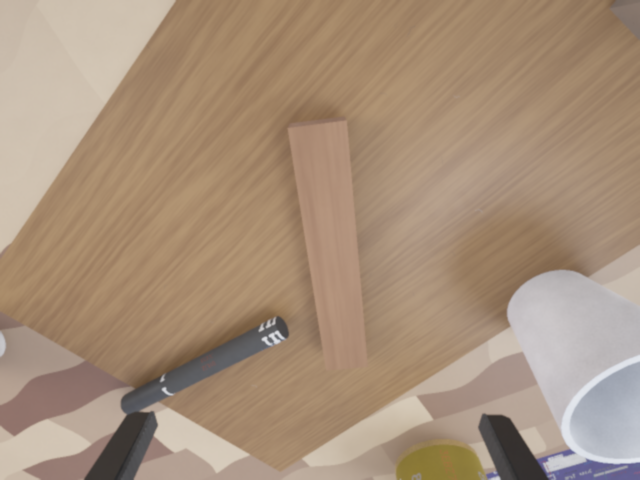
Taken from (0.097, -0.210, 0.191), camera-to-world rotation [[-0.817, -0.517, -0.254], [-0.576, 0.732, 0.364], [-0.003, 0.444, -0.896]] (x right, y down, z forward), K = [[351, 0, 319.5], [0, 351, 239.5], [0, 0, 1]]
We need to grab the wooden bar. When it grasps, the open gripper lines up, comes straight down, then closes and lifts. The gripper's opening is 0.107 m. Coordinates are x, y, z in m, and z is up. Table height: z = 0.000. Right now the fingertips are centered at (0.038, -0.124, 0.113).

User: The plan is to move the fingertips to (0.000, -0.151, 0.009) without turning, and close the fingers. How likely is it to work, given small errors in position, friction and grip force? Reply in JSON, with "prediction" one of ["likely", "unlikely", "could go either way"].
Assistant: {"prediction": "could go either way"}

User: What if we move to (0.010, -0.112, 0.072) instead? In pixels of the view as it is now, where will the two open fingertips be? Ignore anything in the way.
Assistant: (238, 377) and (466, 378)

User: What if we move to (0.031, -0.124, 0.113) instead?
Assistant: (176, 425) and (493, 427)

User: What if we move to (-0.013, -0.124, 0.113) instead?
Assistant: (285, 471) and (575, 473)

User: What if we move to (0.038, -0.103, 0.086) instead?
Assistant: (163, 387) and (416, 389)

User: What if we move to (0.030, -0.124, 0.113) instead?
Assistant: (176, 425) and (494, 428)

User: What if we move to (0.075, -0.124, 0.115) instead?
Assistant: (37, 375) and (394, 378)
